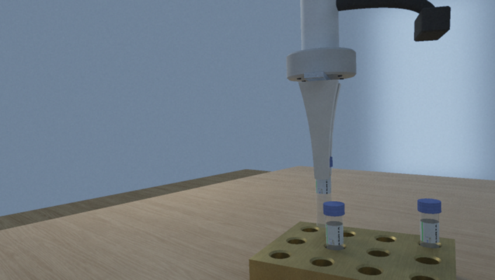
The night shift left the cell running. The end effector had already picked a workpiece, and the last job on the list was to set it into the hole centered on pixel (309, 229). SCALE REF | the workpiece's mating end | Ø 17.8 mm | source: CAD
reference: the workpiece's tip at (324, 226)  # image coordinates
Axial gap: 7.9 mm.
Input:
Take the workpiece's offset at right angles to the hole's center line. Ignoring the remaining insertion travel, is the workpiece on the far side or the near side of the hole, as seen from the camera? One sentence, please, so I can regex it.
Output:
It is on the near side.
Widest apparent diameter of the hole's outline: 16 px
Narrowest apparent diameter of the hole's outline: 5 px
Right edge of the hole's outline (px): (318, 229)
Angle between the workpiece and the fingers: 0 degrees
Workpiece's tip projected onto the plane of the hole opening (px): (324, 232)
